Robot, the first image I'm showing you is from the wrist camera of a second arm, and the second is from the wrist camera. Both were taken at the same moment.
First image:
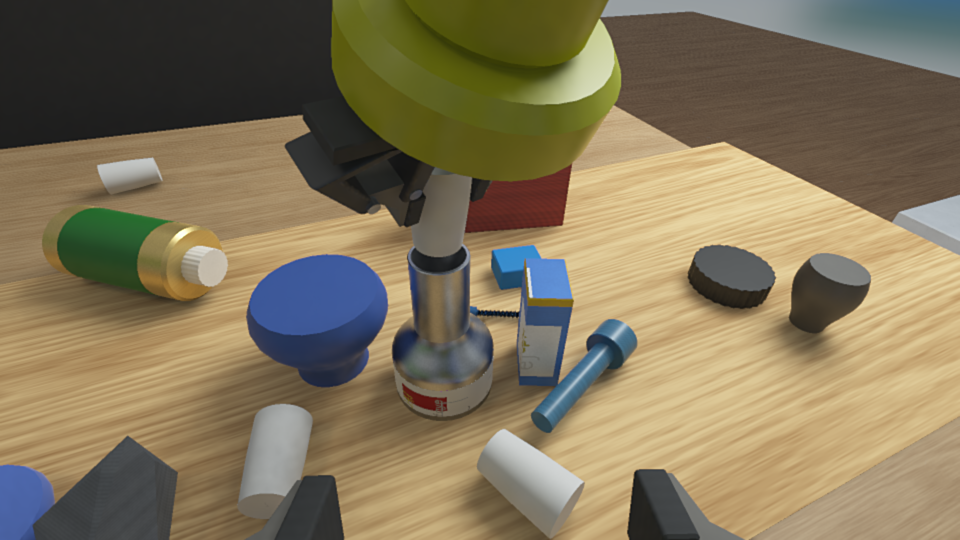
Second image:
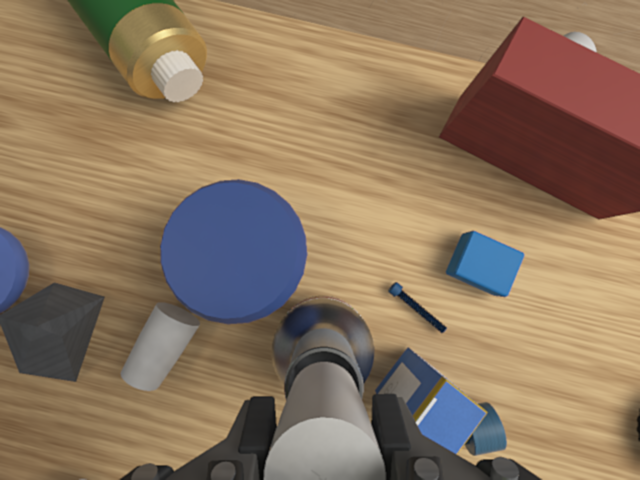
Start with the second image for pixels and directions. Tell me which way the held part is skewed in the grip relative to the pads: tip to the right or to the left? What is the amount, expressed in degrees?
0 degrees
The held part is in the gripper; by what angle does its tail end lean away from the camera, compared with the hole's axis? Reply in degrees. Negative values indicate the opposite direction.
6
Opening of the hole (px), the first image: (438, 254)
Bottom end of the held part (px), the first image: (437, 240)
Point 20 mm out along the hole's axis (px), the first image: (436, 214)
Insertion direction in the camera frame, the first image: [-0.02, 0.78, 0.62]
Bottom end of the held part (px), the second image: (323, 394)
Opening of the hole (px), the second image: (323, 387)
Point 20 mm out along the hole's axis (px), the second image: (324, 410)
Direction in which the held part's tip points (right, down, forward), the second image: [0.01, -0.01, 1.00]
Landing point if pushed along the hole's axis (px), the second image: (323, 387)
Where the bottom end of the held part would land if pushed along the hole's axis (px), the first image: (438, 254)
